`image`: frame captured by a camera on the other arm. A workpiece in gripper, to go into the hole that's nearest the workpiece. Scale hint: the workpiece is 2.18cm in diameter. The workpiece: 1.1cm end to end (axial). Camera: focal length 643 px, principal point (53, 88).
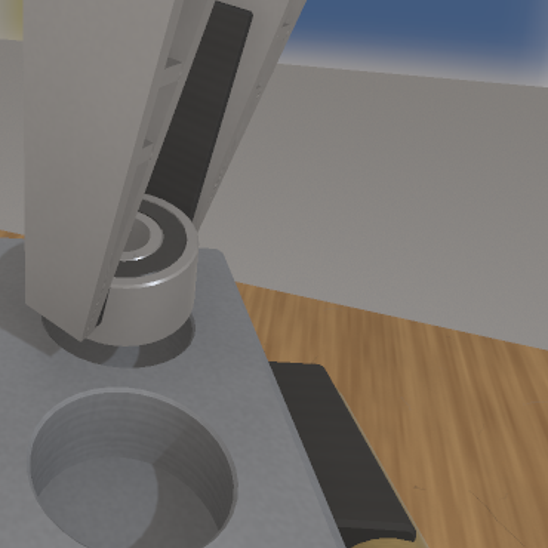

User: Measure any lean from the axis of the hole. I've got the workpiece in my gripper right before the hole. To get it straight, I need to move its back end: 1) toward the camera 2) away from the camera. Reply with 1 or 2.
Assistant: 2
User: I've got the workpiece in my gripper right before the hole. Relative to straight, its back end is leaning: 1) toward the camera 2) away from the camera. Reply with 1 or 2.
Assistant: 1
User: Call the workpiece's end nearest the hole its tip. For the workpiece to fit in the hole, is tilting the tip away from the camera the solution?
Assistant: No
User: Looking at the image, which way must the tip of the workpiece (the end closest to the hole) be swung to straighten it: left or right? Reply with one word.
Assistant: left
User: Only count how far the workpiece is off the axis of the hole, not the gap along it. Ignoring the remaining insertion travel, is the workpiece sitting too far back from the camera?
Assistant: Yes.
